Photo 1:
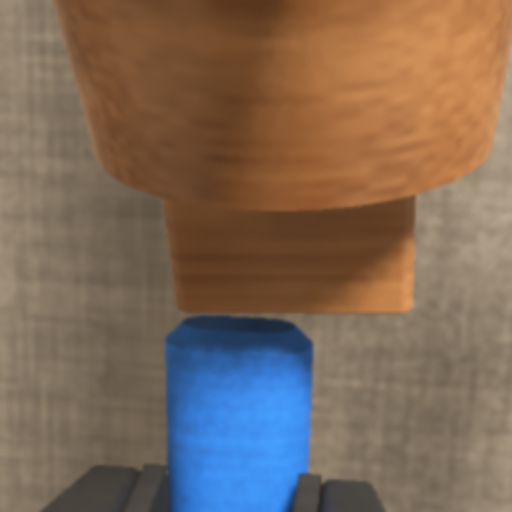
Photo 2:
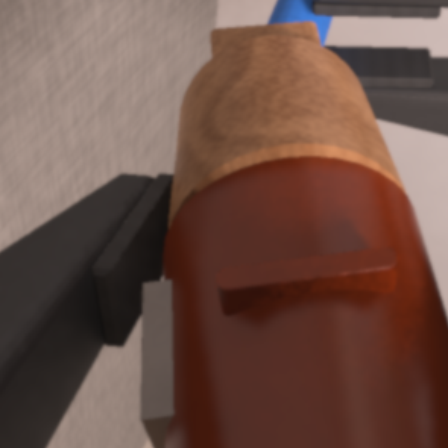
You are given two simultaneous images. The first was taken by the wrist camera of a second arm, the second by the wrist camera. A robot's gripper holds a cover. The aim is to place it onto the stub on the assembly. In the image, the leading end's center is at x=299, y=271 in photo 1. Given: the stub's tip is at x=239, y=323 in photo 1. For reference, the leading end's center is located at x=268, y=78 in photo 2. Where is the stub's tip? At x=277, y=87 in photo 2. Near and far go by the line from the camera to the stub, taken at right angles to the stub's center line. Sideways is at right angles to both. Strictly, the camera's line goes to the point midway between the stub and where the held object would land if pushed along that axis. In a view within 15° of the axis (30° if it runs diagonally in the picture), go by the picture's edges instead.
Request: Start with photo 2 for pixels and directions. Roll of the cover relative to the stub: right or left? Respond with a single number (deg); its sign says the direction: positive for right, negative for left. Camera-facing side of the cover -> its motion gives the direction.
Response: 0
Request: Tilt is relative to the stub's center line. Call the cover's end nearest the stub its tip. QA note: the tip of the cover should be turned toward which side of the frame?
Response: Right
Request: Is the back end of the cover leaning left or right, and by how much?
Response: Right, 18°
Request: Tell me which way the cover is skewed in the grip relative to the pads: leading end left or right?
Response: left
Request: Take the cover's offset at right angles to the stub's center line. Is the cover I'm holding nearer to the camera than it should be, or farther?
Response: It's nearer than it should be.
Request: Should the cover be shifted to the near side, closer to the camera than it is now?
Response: No
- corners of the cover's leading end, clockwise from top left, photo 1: x=201, y=232, x=410, y=233, x=412, y=316, x=174, y=315
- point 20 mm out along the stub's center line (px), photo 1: x=243, y=32
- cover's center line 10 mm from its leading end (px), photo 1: x=293, y=137
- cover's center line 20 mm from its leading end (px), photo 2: x=286, y=191
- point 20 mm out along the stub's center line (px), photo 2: x=240, y=187
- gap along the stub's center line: 4.2 mm
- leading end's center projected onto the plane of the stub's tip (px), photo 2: x=275, y=60
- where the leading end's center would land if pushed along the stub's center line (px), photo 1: x=297, y=327
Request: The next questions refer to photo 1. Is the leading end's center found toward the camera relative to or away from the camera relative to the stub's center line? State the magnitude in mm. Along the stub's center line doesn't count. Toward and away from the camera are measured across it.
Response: 0.5 mm toward
